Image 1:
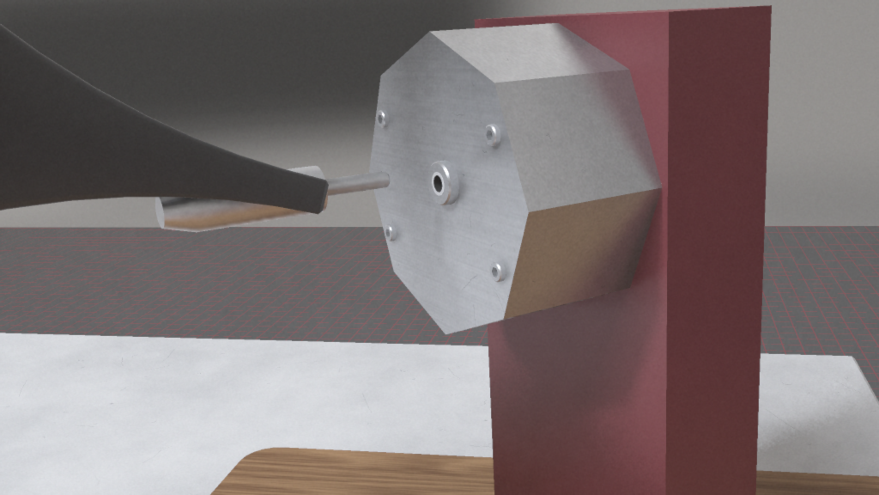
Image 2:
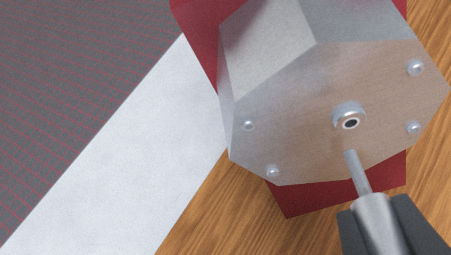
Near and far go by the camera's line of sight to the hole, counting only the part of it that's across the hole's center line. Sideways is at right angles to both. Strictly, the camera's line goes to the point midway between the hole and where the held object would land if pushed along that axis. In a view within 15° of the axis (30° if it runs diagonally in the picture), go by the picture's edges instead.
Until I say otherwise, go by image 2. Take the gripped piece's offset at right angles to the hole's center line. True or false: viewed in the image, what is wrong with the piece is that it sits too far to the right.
False
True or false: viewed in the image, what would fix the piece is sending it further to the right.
True
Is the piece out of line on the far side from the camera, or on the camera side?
On the camera side, 3 mm.
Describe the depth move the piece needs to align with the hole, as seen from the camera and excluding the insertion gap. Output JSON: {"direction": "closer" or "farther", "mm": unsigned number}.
{"direction": "farther", "mm": 3}
